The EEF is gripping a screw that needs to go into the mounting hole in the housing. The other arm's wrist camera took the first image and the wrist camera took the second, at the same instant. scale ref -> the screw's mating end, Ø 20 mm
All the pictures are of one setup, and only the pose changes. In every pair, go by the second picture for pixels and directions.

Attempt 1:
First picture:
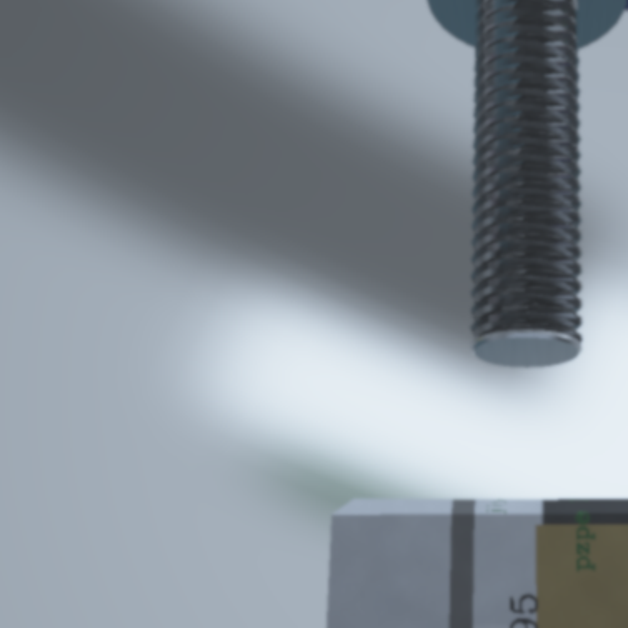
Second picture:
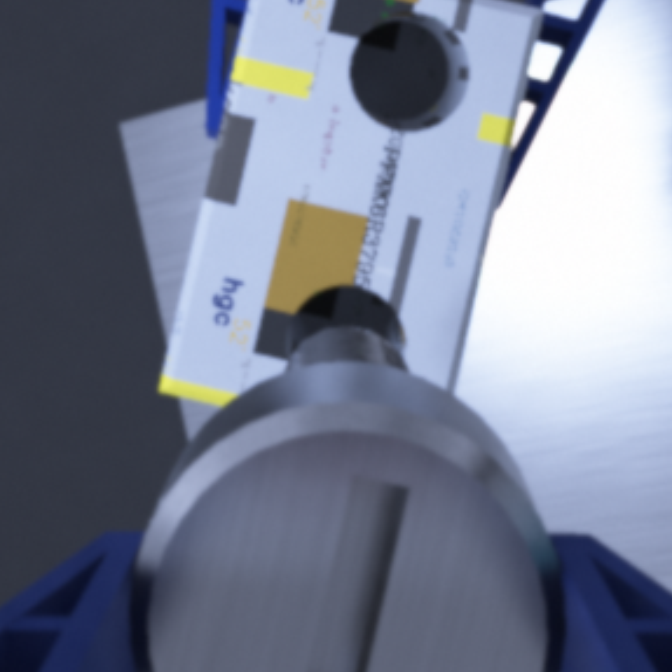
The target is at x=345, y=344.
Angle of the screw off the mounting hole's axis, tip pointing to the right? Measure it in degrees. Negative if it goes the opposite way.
0
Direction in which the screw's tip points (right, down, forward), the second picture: [0.02, -0.01, 1.00]
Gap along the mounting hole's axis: 34.9 mm

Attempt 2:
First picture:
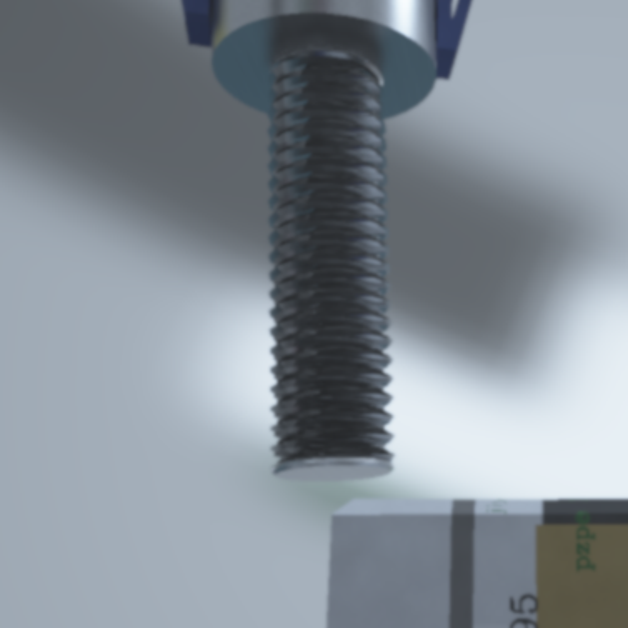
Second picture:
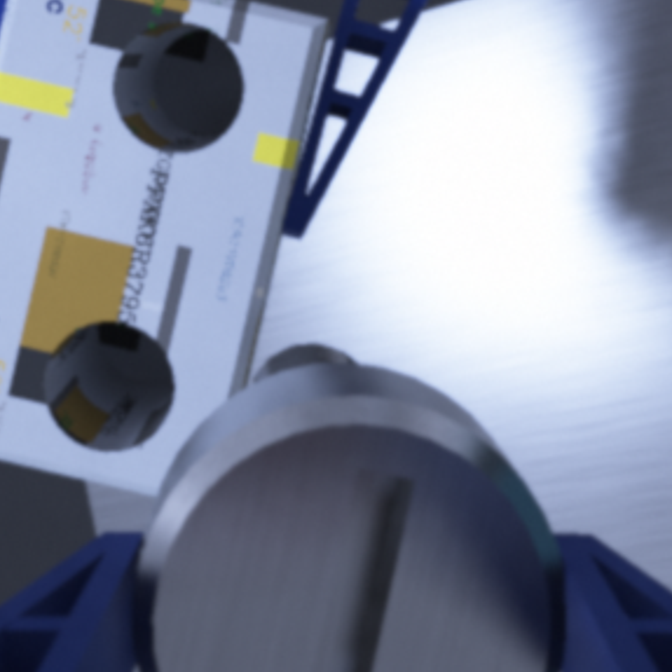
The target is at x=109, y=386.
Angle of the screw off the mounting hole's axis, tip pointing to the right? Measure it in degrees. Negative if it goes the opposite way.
-4
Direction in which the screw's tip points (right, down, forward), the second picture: [-0.04, 0.03, 1.00]
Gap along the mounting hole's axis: 12.5 mm
